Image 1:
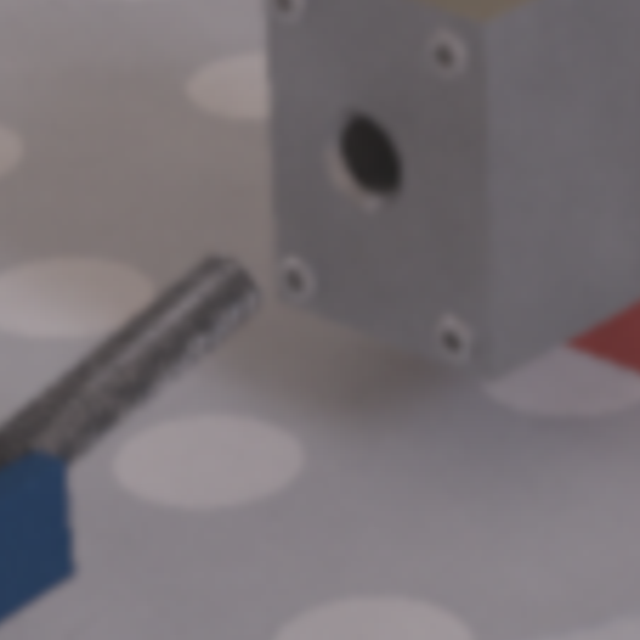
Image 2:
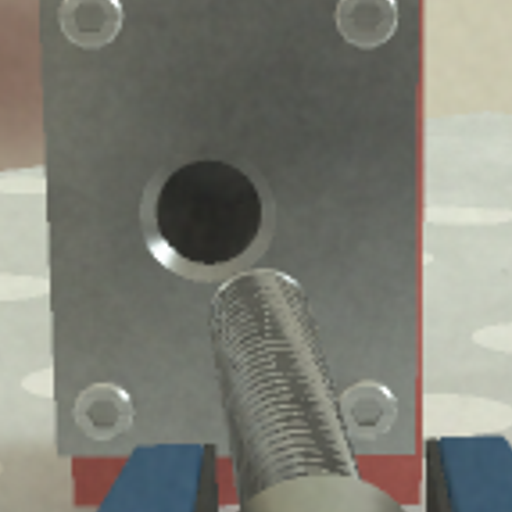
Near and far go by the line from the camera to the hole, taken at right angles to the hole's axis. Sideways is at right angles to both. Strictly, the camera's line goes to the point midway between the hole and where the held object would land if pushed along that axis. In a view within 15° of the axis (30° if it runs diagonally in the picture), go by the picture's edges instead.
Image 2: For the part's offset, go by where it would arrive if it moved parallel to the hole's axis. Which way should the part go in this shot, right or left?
It should go left.
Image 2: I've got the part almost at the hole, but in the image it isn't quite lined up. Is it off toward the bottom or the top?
bottom
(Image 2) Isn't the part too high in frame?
No
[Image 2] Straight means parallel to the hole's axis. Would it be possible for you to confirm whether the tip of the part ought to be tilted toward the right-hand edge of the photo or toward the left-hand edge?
It ought to be tilted toward the right-hand edge.
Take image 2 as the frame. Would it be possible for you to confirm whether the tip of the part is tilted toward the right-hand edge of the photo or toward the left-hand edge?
It is tilted toward the left-hand edge.
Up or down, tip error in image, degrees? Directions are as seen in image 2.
Up 8°
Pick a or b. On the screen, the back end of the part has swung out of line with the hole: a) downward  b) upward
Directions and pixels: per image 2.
a
